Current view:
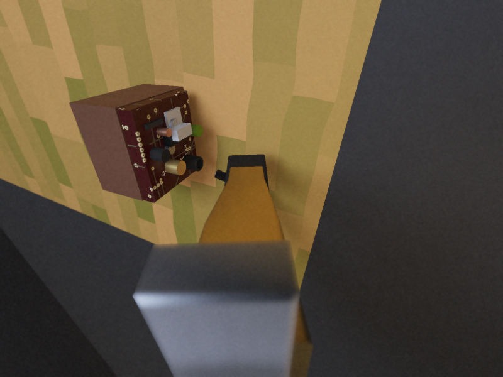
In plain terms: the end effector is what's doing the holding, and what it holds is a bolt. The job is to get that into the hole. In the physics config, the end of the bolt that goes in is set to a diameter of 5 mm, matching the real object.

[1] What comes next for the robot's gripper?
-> Swing the bolt's tail end 9.6 degrees toward the top of the picture and 7.2 degrees toward the viewer, pivoting on its tip. Move the bolt 3 mm toward the top of the picture and 2 mm toward the viewer. Then guide it straight in.

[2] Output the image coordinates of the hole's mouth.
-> (199, 164)

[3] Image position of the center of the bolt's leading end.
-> (216, 173)

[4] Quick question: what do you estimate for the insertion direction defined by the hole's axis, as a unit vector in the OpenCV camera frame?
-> [-0.91, -0.20, 0.36]

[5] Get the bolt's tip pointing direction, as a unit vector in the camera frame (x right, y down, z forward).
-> [-0.90, -0.36, 0.23]

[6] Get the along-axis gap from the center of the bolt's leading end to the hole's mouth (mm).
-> 10 mm

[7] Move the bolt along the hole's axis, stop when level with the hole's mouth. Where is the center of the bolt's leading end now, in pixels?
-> (200, 170)

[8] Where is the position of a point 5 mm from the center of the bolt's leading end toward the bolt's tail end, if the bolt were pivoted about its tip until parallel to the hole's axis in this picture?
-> (225, 175)
